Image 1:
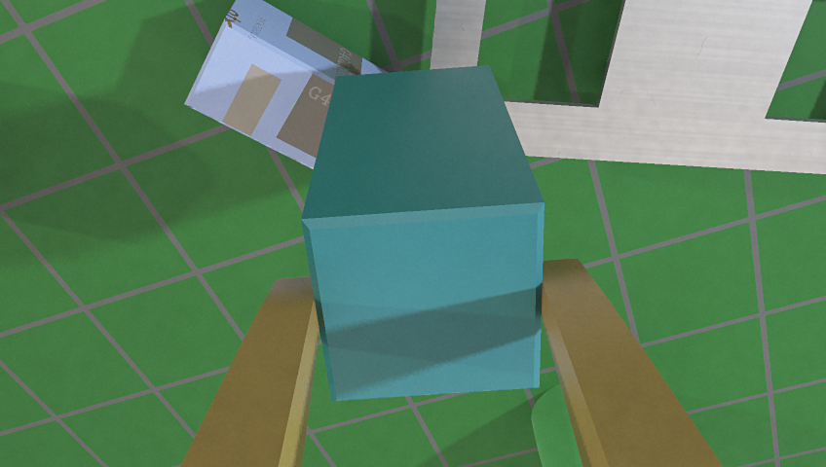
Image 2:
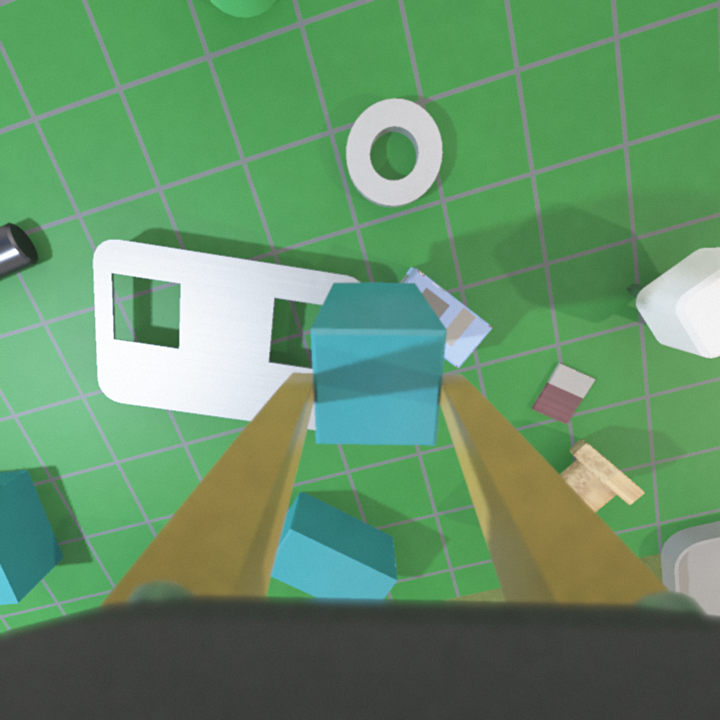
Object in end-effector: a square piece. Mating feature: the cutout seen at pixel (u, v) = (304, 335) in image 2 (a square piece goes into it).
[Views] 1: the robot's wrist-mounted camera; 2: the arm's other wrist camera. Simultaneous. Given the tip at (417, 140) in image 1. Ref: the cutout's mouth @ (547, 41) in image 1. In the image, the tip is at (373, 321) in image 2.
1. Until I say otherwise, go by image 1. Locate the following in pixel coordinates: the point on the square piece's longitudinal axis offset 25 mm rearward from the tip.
(420, 183)
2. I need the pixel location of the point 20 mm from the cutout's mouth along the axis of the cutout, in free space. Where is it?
(562, 71)
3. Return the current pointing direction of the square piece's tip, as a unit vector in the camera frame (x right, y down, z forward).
[-0.02, -0.49, 0.87]
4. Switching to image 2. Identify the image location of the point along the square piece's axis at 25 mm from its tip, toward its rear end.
(374, 338)
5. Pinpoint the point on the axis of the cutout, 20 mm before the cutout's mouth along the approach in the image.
(298, 344)
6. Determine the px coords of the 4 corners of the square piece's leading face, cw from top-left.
(336, 284), (411, 285), (407, 355), (337, 354)
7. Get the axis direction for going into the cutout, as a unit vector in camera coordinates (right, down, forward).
[0.01, -0.27, 0.96]
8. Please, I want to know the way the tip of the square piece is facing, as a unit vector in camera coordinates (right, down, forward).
[0.02, -0.37, 0.93]
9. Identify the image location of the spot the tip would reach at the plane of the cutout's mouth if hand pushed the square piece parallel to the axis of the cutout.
(372, 312)
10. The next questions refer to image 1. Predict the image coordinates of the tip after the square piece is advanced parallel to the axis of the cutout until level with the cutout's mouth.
(415, 94)
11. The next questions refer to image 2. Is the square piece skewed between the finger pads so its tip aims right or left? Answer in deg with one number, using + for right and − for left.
0
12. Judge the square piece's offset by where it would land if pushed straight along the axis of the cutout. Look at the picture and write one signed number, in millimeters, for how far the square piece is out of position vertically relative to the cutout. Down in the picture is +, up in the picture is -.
-12.5 mm
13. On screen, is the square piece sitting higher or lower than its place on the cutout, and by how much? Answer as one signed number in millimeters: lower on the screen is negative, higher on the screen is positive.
+12.5 mm
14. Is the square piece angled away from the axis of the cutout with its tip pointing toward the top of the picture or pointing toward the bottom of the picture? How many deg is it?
up, 6°
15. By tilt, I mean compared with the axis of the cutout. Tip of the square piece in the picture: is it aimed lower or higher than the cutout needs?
higher
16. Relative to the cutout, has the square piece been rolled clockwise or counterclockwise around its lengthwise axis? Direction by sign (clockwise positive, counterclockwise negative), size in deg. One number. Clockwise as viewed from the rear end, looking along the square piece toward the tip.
-8
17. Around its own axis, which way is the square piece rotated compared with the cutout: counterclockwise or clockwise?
counterclockwise
